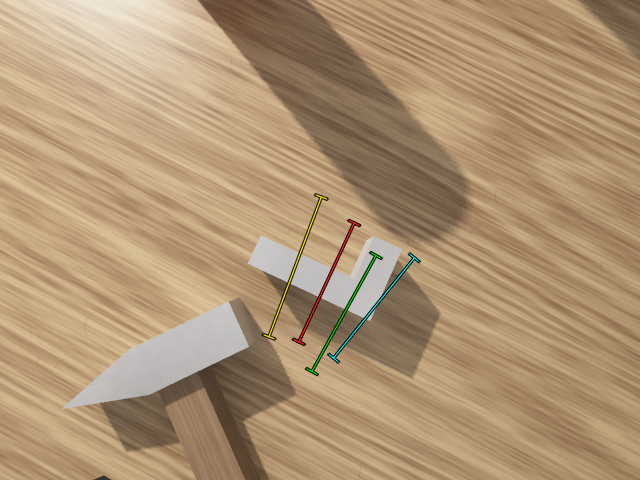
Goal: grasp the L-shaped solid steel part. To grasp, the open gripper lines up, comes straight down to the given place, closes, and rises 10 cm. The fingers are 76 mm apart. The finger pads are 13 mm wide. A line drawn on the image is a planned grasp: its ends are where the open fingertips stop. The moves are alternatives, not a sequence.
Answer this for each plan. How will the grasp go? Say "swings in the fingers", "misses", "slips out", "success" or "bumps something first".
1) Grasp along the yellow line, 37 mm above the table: misses
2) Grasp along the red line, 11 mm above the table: success
